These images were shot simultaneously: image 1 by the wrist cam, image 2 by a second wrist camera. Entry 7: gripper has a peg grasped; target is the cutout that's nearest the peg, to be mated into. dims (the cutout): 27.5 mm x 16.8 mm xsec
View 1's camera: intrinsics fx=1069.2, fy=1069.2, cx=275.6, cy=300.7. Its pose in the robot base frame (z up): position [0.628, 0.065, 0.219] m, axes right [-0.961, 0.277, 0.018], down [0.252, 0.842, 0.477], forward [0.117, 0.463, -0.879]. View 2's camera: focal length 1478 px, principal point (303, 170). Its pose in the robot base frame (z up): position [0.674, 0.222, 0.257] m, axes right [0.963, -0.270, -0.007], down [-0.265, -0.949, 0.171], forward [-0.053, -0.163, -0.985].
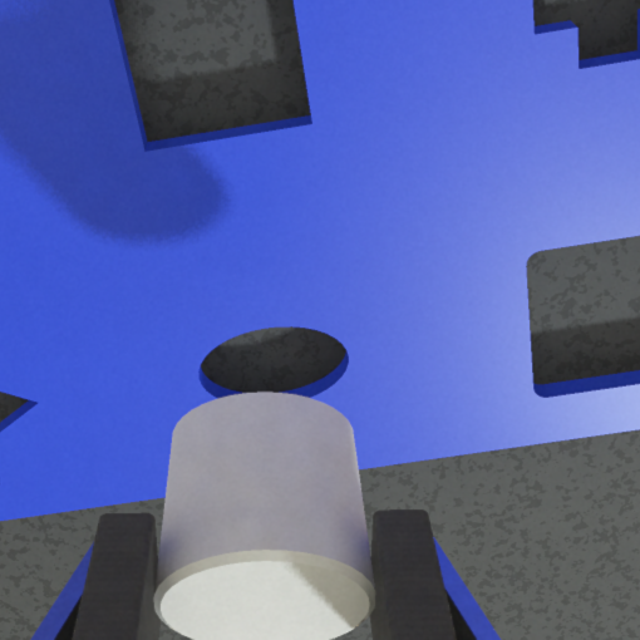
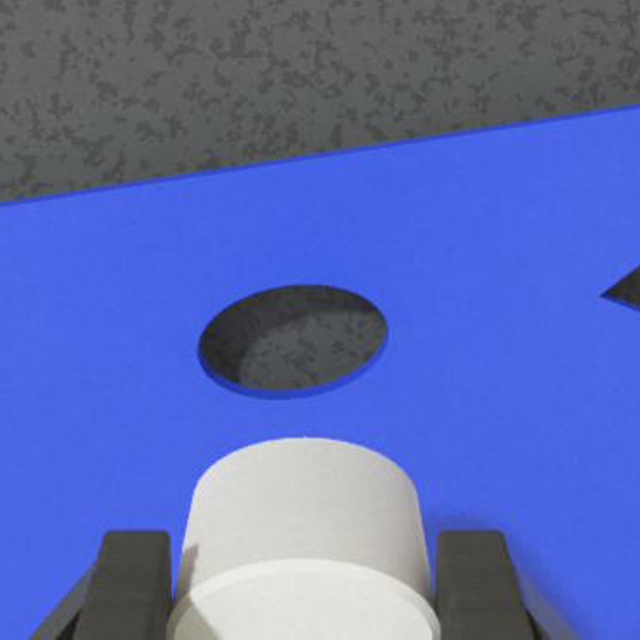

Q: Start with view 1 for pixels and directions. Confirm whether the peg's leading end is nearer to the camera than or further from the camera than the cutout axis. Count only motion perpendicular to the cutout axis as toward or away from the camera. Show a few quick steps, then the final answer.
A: View 1: leading end at (263, 434), cutout at (273, 367)
View 2: leading end at (305, 499), cutout at (292, 342)
Let g be the gap along the axis, d the offset away from view 1's camera, and s the offset to the right in view 1
s ≈ -1.9 mm
In view 1 it looks 9.9 mm out along the axis: 0.53 g + 0.85 d + 0.01 s = 9.9
In view 2 it looks 18.7 mm out along the axis: 0.28 g - 0.96 d + 0.06 s = 18.7
Solving: g = 34.2 mm, d = -9.6 mm
Final answer: Nearer
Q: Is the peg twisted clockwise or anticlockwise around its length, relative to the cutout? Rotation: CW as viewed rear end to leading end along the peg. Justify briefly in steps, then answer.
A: Across its leading end, its midline runs from (179, 435) to (345, 433)
Matched to the cutout, that would run from (181, 446) to (345, 422)
So it's rolled about 9° clockwise
Final answer: Clockwise
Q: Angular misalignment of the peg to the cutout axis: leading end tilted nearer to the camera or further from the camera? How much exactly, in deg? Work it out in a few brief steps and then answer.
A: If it were straight, the peg would be seen about 36° from end-on
It's seen about 36° from end-on
Its rear end leans 36 - 36 = 0°
Final answer: 0°
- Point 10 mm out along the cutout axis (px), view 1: (274, 398)
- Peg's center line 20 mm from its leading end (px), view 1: (264, 522)
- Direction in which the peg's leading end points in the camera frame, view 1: [-0.02, -0.48, 0.88]
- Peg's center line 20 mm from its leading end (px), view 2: (304, 572)
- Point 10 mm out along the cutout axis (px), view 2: (291, 363)
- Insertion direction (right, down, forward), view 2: [0.01, -0.17, 0.99]
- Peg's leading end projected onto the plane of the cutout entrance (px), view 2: (306, 406)
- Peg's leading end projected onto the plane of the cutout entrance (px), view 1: (261, 321)
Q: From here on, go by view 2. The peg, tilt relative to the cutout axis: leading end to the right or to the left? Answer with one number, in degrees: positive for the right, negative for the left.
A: 0
